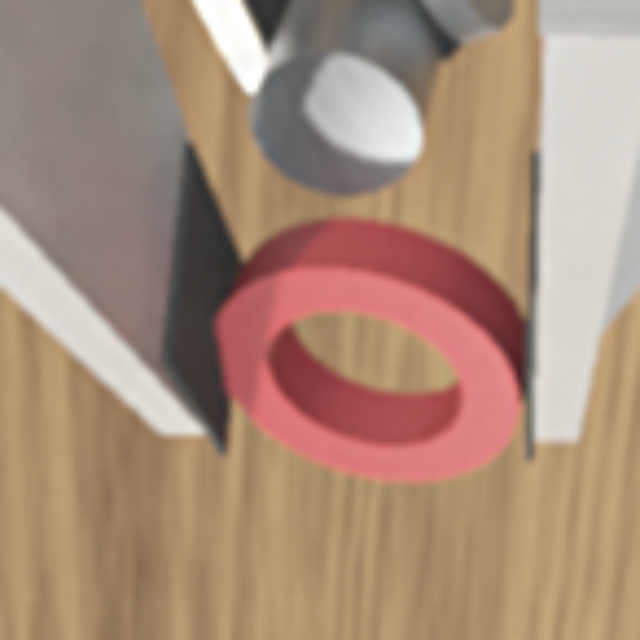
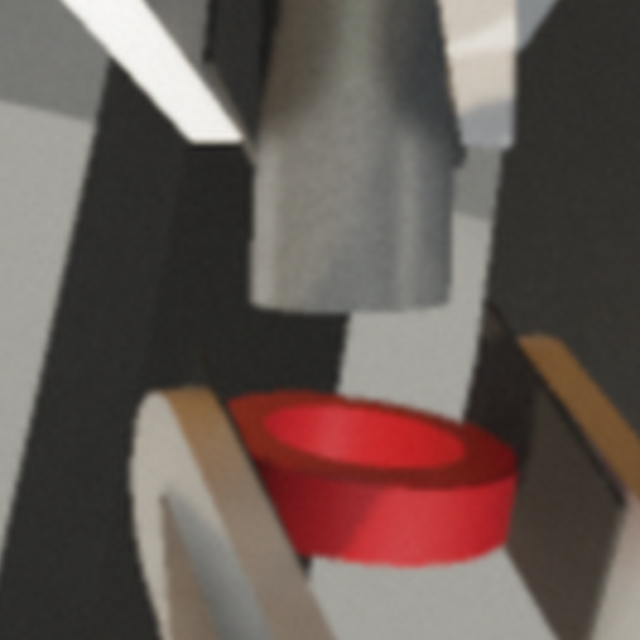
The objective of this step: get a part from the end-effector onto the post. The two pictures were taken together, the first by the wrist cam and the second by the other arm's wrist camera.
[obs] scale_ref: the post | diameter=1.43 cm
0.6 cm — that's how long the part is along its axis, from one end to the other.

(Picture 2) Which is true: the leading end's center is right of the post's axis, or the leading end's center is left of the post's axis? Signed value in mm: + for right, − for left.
+1.3

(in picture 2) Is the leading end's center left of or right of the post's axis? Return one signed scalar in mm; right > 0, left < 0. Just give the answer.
+1.3

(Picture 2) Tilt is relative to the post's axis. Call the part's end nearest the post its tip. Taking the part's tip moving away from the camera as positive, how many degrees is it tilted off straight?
-3°

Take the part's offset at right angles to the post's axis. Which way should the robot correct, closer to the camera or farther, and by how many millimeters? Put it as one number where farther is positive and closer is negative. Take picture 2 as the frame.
-12.2 mm

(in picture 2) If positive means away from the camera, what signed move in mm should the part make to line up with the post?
-12.2 mm

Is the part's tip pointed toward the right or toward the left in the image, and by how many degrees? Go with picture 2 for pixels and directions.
Toward the right, 8°

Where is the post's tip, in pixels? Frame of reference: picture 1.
(334,127)

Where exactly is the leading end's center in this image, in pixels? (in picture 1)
(385,327)

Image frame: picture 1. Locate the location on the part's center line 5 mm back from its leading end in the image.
(368,372)

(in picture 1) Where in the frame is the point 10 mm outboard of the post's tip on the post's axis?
(309,199)

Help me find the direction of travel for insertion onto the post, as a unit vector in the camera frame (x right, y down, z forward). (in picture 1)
[0.06, -0.61, 0.79]

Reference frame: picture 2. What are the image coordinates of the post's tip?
(351,299)

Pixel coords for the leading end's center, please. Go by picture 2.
(364,435)

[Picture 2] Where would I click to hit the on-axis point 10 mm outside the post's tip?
(347,439)

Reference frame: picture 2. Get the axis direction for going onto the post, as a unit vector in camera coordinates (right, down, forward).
[0.02, -1.00, 0.08]

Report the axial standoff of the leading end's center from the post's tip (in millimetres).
12.2 mm

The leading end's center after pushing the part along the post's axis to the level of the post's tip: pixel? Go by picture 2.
(369,279)

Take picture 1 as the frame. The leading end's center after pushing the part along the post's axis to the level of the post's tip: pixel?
(408,235)
